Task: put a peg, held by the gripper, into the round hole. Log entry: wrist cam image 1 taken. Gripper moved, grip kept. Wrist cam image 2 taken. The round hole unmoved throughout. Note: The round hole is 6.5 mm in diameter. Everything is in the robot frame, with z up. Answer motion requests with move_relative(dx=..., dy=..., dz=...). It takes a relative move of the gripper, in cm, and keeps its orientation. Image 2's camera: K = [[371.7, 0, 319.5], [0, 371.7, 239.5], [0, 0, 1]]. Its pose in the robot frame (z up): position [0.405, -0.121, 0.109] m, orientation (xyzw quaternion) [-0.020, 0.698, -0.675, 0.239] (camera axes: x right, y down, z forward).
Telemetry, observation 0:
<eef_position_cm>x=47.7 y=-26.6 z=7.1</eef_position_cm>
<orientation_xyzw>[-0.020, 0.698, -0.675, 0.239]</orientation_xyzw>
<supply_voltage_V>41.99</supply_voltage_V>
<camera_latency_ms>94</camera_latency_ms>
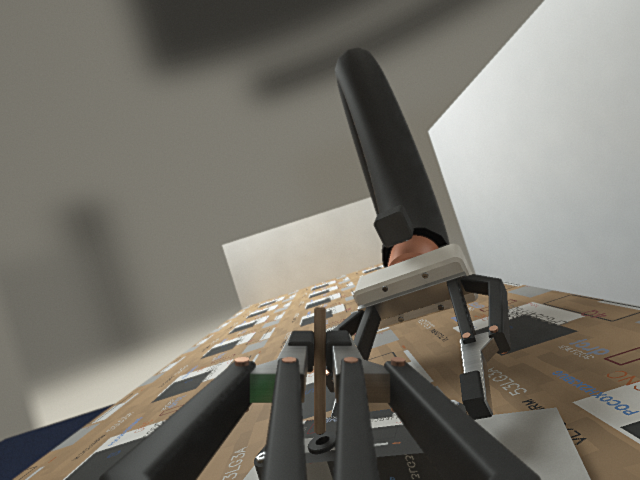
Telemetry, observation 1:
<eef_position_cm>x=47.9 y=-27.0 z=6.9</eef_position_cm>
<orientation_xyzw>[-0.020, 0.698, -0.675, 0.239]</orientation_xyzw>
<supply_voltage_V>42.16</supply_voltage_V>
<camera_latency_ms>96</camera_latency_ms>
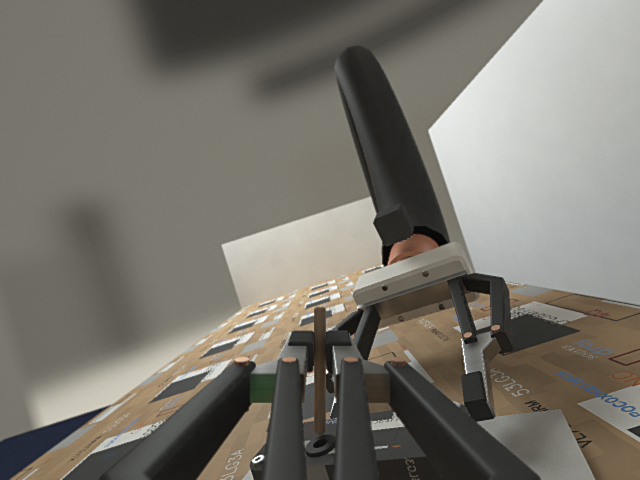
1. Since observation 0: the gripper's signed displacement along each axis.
x=0.2 y=-0.4 z=-0.2
